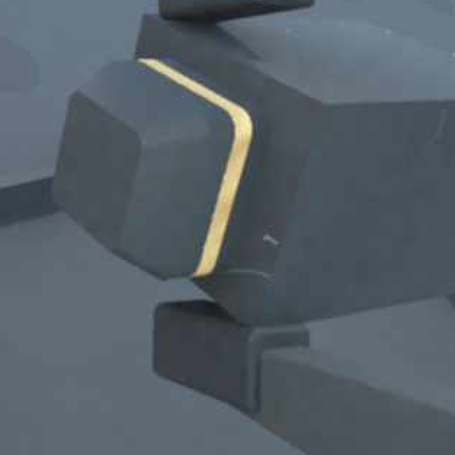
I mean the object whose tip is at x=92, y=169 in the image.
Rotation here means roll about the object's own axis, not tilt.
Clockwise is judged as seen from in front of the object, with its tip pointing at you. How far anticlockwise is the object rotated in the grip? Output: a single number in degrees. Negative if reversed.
-23
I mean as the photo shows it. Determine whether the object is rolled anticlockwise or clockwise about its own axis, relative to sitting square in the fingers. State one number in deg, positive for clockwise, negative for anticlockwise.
23
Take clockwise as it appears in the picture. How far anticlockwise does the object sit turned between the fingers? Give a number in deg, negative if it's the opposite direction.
-23
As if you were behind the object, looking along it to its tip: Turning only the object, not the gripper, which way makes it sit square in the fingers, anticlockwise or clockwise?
Clockwise
